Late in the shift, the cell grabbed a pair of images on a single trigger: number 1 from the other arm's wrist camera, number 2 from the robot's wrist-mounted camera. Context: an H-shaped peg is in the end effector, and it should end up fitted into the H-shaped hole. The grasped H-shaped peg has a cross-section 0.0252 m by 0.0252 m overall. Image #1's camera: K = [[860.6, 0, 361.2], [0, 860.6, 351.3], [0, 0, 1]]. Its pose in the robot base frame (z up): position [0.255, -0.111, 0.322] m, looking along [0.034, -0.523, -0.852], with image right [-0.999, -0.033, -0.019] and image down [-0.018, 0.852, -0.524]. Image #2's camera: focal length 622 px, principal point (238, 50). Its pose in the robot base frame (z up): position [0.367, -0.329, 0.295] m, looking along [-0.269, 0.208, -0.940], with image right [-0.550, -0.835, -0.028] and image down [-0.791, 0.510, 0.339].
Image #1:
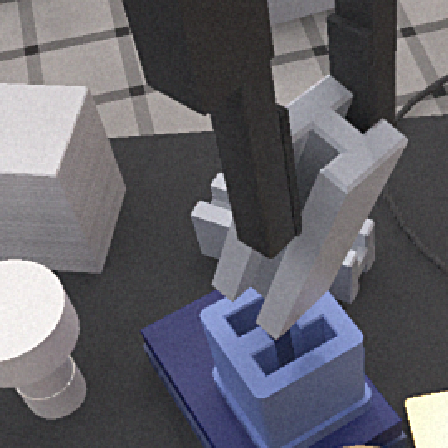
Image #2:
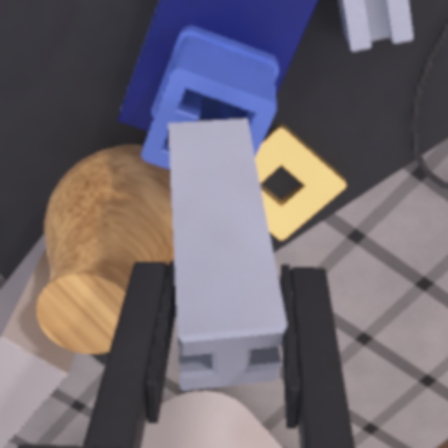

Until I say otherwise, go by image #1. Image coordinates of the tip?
(270, 289)
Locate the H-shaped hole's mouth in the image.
(280, 325)
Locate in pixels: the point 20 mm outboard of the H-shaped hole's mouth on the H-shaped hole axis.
(274, 288)
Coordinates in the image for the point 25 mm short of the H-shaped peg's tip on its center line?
(290, 242)
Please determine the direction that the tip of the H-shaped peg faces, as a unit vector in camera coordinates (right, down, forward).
[-0.31, 0.45, 0.84]
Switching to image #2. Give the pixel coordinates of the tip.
(207, 146)
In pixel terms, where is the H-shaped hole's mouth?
(207, 132)
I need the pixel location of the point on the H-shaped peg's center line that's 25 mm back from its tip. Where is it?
(214, 206)
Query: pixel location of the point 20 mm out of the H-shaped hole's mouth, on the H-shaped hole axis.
(203, 160)
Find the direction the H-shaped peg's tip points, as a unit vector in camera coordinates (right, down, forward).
[-0.12, -0.60, 0.79]
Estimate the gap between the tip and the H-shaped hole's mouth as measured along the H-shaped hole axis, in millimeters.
15.9 mm
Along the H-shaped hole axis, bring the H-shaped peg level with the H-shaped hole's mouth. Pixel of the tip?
(211, 125)
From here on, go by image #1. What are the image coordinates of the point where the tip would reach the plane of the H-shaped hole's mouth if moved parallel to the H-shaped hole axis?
(276, 318)
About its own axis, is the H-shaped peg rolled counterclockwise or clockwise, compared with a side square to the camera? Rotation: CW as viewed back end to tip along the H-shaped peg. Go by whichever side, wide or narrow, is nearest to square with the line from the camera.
clockwise
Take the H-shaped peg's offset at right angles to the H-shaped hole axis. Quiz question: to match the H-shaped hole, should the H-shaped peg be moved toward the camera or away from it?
Toward it
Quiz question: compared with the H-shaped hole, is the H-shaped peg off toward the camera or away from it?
Away from it
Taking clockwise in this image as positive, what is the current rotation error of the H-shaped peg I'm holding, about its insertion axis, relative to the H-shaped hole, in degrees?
-20°
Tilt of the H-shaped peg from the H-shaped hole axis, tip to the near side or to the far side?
far side
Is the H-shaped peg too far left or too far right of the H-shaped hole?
left
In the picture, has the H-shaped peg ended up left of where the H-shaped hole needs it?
Yes
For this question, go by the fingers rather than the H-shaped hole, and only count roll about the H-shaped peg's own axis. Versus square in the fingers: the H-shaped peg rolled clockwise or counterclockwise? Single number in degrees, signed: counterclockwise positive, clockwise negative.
-1
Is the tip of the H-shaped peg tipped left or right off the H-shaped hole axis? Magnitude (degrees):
left, 18°
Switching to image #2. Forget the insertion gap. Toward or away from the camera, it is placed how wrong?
Too much toward the camera
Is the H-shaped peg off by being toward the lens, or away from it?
Toward the lens, 3.1 mm.
